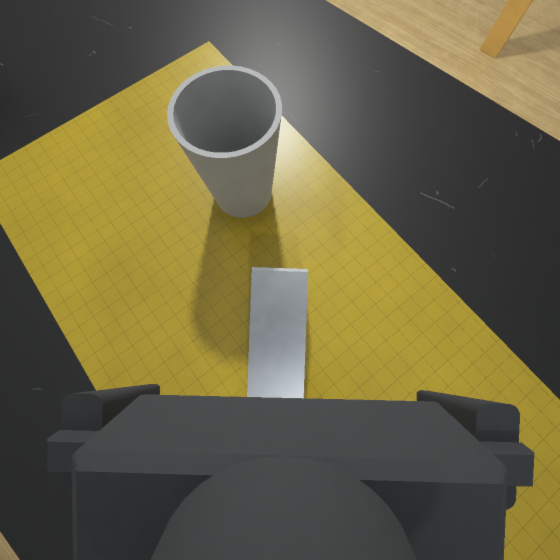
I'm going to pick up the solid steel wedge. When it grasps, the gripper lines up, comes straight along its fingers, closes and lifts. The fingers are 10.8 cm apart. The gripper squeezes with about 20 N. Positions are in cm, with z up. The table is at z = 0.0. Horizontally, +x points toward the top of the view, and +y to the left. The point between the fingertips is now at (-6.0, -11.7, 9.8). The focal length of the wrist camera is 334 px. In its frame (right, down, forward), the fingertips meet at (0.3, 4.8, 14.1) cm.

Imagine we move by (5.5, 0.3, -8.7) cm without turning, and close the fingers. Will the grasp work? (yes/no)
yes
